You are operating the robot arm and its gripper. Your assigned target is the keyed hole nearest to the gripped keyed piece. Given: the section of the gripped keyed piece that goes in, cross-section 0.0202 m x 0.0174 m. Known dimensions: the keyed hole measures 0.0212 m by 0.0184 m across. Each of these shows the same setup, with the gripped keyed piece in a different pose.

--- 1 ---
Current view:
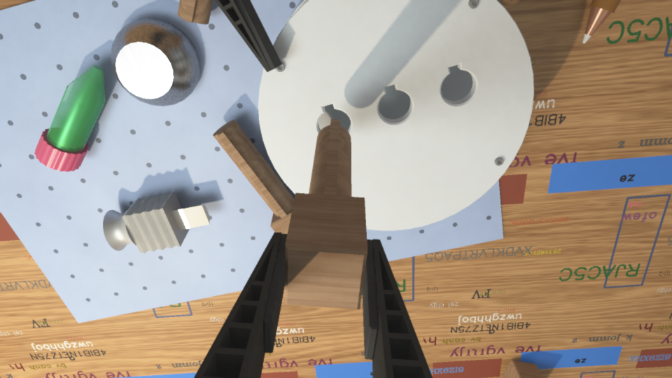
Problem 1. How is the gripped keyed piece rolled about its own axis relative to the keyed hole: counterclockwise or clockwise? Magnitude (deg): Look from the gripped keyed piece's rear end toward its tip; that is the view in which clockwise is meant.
22 deg clockwise

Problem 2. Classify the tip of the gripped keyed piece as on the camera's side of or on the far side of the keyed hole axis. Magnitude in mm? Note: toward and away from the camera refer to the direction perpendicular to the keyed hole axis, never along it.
0.2 mm to the camera's side

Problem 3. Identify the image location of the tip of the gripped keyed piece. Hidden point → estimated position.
[334, 140]

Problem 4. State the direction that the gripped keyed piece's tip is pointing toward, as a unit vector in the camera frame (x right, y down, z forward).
[0.03, -0.51, 0.86]

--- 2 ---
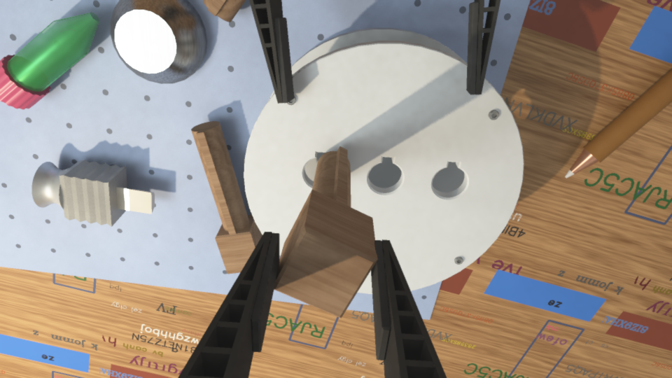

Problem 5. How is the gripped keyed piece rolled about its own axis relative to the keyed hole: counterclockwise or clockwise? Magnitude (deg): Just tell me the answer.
23 deg clockwise

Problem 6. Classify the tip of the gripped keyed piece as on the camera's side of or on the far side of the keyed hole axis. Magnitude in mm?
6.3 mm to the camera's side

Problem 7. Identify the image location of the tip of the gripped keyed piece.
[333, 167]

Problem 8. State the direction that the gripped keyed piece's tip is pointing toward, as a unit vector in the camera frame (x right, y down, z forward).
[0.03, -0.37, 0.93]

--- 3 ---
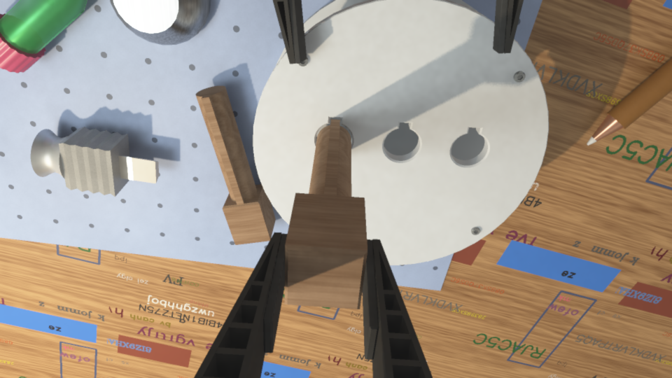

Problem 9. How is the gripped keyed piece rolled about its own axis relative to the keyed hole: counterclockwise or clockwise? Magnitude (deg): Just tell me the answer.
0 deg

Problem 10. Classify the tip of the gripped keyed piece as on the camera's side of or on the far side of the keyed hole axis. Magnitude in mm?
0.0 mm

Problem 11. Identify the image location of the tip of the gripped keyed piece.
[334, 140]

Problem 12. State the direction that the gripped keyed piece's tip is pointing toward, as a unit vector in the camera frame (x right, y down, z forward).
[0.03, -0.51, 0.86]
